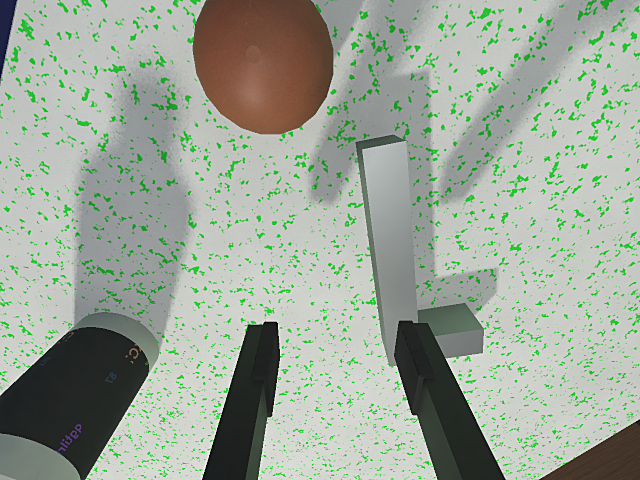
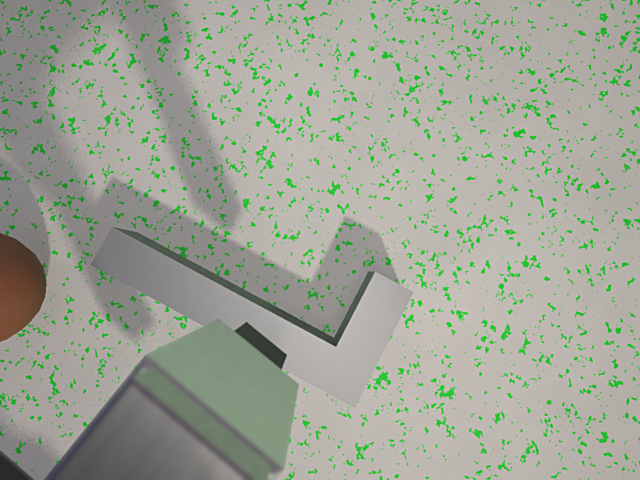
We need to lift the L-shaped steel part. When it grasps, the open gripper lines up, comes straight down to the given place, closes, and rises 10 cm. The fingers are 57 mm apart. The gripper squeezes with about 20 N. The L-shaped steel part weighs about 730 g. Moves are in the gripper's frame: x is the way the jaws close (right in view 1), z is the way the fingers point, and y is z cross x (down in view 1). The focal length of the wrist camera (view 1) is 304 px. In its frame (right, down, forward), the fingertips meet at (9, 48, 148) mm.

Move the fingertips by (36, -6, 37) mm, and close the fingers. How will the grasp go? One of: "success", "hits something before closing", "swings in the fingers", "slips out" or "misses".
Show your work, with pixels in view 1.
Open fingertips: (346, 285) and (442, 284)
Their height above the table: 18 mm
Way in: clear.
The fingers overlap it by 8 mm from their tips.
Width at the pads: 24 mm
Once gripped, the pads press on it head-on.
Weight: about 730 g
Center of mass: (403, 279), 6 mm horizontally from the middle of where it's gripped
The pads can hold that.
Answer: success

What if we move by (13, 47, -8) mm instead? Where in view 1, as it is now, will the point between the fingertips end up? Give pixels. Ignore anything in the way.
(360, 418)

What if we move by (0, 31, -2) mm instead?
(336, 387)
